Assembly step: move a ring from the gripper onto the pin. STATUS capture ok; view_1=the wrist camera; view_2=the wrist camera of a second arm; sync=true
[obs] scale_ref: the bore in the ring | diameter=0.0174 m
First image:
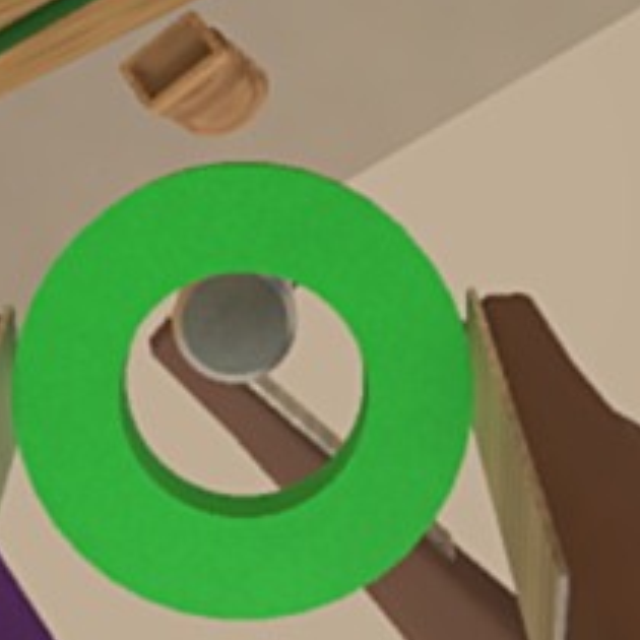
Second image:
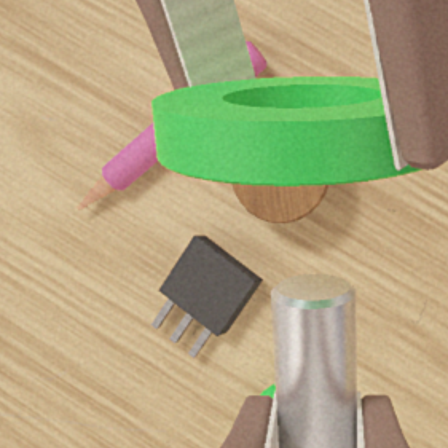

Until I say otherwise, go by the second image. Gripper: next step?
It's lined up and straight, so push it straight on.
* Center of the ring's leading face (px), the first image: [245, 379]
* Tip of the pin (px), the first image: [234, 322]
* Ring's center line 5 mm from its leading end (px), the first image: [243, 393]
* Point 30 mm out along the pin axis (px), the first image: [225, 393]
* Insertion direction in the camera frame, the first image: [-0.02, -0.08, 1.00]
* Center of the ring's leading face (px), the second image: [304, 151]
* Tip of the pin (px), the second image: [313, 286]
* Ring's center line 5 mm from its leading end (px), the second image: [303, 104]
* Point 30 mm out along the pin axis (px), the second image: [306, 22]
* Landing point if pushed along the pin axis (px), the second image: [309, 292]
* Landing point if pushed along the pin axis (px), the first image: [247, 341]

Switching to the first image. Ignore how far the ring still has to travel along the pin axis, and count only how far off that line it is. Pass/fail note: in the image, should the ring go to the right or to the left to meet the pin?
To the left

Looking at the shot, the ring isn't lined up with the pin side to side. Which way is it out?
Right
